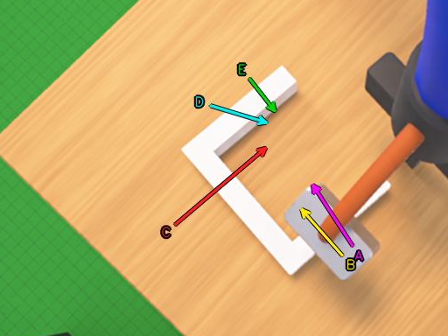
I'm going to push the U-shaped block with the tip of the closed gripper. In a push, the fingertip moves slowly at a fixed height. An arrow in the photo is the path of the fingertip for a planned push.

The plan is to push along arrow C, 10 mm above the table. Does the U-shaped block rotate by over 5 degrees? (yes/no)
yes
